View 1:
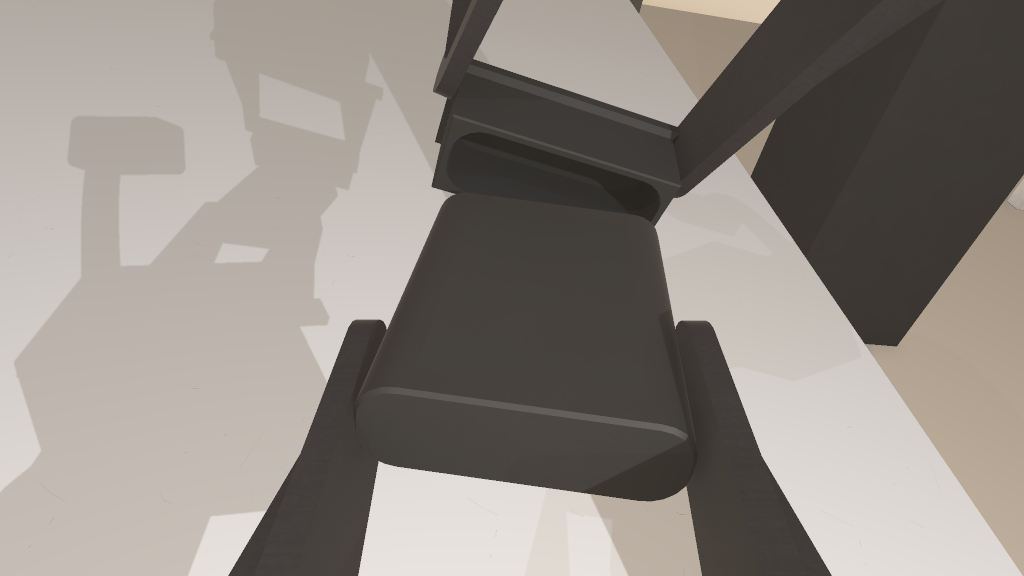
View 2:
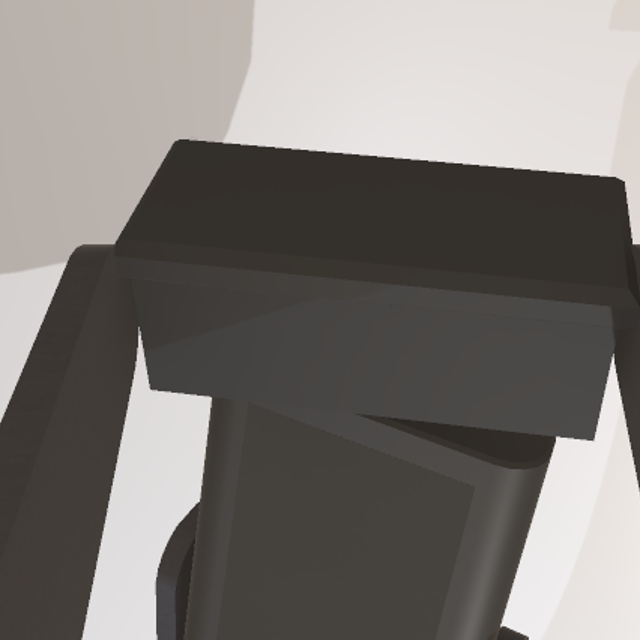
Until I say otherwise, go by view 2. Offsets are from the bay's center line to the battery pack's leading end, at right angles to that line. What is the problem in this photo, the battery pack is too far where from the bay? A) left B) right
B

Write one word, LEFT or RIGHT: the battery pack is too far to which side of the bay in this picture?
RIGHT

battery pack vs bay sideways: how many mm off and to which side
0.9 mm, right

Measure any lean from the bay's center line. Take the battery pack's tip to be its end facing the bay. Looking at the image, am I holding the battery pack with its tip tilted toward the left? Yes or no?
No

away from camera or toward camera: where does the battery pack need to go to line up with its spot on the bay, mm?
toward camera, 5.3 mm

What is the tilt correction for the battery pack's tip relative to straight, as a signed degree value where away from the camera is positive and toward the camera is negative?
-12°
